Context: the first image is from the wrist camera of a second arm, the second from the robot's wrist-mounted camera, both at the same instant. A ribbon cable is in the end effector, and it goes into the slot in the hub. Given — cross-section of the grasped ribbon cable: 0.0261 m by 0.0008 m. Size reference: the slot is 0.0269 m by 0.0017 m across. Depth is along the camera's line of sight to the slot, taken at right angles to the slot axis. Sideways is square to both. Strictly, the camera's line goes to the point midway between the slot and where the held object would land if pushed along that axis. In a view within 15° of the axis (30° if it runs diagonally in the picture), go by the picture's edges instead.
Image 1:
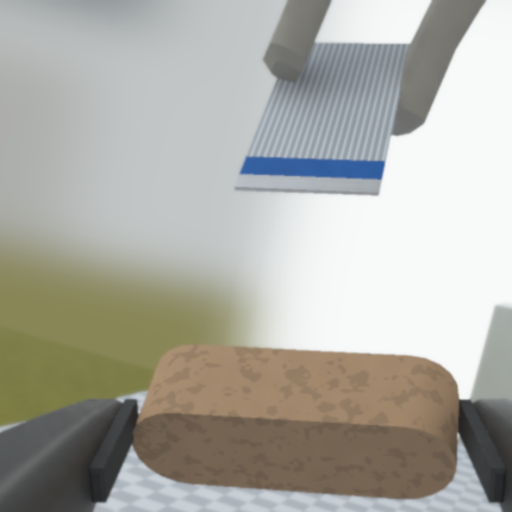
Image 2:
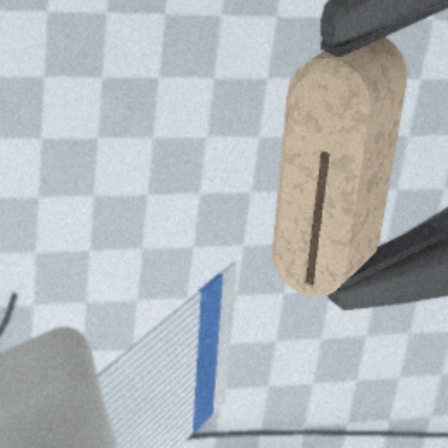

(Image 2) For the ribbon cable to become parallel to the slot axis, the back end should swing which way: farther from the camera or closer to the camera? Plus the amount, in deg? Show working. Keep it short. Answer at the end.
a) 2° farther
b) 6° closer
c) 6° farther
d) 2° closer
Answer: If it were straight, the ribbon cable would be seen about 45° from end-on
It's seen about 43° from end-on
Its back end leans 45 - 43 = 2° closer to the camera, so its tip points farther from the camera
Answer: a
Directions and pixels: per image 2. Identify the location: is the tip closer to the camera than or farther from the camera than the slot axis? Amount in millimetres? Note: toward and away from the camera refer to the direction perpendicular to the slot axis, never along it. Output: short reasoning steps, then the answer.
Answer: Image 2: tip at (229, 335), slot at (316, 221)
Image 1: tip at (305, 191), slot at (268, 369)
Let g be the gap along the axis, d the offset away from image 2's camera, and s the offset downward in image 2
s ≈ 4.7 mm
In image 2 it looks 20.7 mm out along the axis: 0.61 g + 0.79 d - 0.02 s = 20.7
In image 1 it looks 32.1 mm out along the axis: 0.7 g - 0.56 d + 0.44 s = 32.1
Solving: g = 39.5 mm, d = -4.2 mm
Answer: closer, 4.2 mm
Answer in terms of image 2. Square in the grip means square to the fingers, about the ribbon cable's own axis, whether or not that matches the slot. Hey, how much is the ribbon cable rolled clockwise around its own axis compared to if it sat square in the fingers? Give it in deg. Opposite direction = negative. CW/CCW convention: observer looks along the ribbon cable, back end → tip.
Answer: 28
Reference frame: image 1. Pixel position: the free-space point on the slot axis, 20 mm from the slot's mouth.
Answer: (288, 288)
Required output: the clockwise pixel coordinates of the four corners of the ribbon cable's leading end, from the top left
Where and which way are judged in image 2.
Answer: (232, 263), (237, 264), (225, 400), (221, 399)
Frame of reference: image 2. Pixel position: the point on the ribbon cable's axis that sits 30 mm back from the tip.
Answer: (118, 435)
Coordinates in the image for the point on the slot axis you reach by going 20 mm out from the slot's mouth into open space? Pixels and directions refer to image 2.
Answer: (258, 270)
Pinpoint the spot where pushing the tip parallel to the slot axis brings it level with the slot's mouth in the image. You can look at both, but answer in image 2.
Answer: (348, 228)
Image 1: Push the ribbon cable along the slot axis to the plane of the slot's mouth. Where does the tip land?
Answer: (267, 338)
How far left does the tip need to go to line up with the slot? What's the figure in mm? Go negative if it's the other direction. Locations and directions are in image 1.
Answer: -1.2
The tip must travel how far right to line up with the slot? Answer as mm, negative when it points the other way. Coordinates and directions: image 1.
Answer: 1.2
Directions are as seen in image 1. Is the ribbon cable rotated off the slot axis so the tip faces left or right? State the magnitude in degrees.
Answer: left, 1°
